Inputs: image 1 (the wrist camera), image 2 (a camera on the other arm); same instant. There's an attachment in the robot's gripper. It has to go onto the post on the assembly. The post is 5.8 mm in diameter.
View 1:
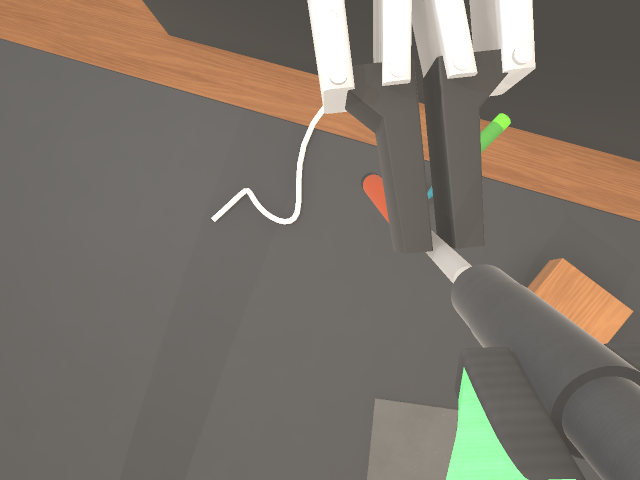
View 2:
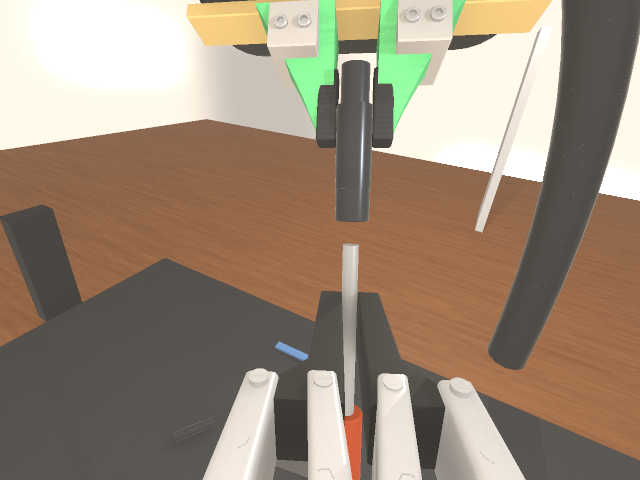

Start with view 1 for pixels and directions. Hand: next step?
It's lined up and straight, so push it straight on.
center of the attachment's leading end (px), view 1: (480, 292)
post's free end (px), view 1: (466, 278)
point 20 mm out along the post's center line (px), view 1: (503, 315)
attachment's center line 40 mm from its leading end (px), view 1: (604, 414)
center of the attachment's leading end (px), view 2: (351, 220)
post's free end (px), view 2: (350, 244)
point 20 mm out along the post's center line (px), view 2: (352, 189)
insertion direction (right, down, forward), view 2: [-0.02, 1.00, 0.09]
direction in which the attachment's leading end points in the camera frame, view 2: [-0.02, 0.99, 0.10]
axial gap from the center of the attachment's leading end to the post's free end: 8.8 mm
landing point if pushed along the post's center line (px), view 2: (351, 244)
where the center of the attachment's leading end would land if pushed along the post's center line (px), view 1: (466, 278)

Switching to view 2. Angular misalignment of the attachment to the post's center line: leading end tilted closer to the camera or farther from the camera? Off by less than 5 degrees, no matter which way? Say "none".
none
